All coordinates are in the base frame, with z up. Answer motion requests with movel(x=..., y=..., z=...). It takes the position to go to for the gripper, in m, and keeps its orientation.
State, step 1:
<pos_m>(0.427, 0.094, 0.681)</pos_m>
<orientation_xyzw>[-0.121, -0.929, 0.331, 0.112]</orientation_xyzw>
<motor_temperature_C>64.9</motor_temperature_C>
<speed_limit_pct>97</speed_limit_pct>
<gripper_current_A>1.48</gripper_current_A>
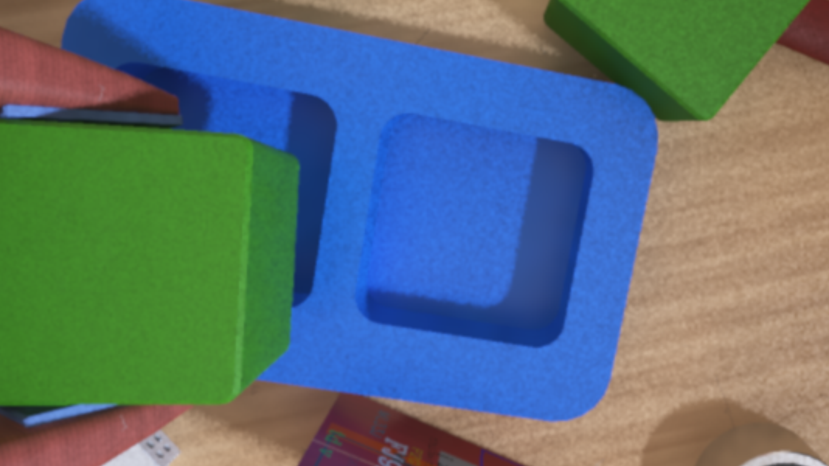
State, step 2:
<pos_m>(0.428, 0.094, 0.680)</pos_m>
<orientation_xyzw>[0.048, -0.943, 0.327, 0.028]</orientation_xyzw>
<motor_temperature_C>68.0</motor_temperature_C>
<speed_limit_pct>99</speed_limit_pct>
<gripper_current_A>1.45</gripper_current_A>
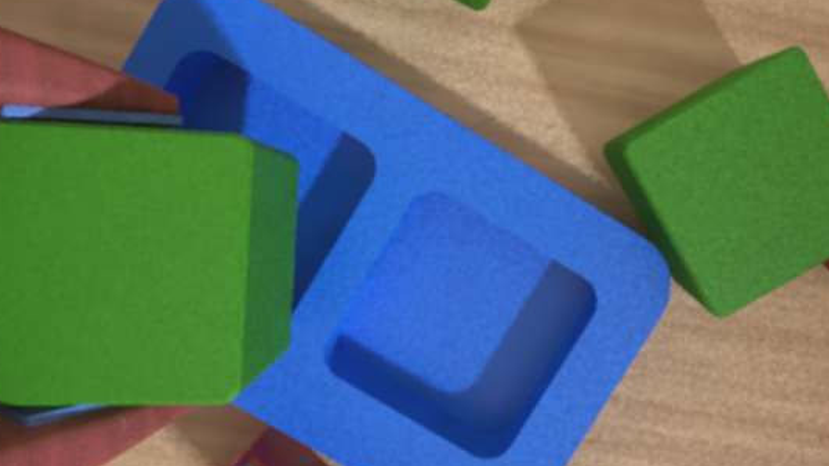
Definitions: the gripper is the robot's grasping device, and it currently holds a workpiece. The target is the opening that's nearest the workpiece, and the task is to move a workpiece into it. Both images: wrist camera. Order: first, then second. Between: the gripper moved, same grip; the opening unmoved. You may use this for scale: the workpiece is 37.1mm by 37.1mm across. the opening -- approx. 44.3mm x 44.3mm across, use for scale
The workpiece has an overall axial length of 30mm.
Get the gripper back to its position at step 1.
movel(x=0.427, y=0.094, z=0.681)
